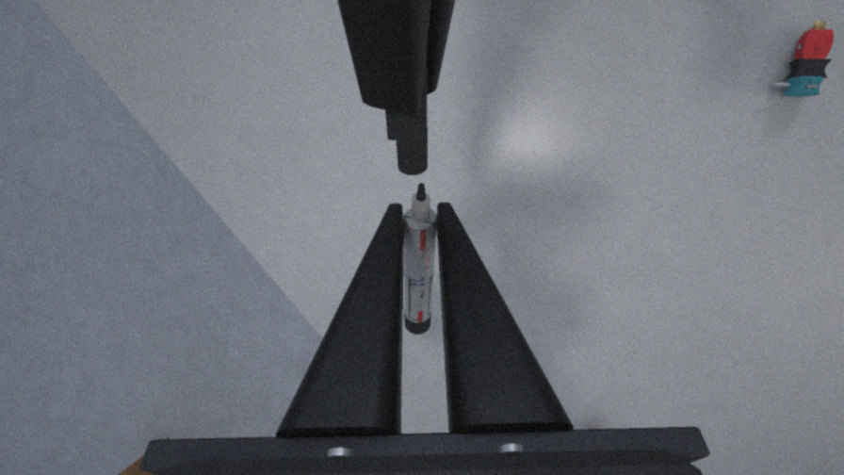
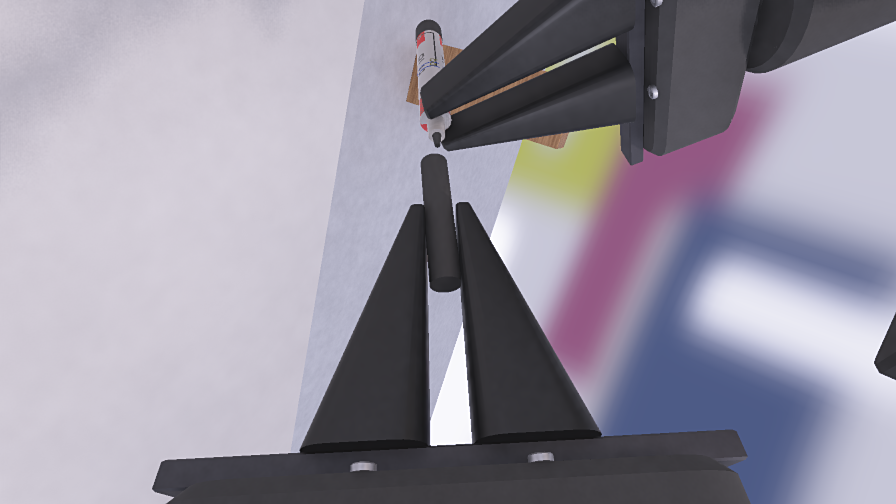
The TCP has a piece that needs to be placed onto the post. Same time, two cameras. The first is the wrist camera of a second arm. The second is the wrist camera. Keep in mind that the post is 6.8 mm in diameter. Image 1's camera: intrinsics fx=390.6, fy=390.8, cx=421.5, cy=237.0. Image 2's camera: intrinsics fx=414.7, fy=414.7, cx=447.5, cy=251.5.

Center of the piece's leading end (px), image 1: (412,167)
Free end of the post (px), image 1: (421,184)
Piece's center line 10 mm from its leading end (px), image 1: (411,139)
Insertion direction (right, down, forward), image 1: [-0.02, 0.71, 0.70]
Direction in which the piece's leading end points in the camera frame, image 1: [0.02, 0.70, 0.71]
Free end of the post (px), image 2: (437,145)
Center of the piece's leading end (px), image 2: (433,162)
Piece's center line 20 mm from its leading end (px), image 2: (438,206)
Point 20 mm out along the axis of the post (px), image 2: (440,185)
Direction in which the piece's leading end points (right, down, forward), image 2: [-0.09, -0.83, 0.56]
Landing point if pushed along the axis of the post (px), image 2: (433,153)
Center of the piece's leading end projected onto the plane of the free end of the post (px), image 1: (412,179)
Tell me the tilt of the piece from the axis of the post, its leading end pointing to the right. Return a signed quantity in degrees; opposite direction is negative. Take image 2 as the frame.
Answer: -1
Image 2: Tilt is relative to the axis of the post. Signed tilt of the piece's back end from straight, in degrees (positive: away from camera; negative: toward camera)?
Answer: +2°
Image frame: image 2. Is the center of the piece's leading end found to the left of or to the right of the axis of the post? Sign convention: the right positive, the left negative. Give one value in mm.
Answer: -1.8
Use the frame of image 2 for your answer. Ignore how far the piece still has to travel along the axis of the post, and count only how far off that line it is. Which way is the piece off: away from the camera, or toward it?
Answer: away
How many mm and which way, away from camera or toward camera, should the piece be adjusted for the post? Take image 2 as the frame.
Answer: 3.6 mm toward the camera.
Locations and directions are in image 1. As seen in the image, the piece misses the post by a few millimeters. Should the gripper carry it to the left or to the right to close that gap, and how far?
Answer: To the right, 2.9 mm
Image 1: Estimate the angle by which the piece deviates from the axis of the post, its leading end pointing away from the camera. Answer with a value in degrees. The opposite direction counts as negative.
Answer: 0
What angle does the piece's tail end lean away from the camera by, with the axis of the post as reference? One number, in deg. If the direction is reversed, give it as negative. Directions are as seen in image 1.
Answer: 0
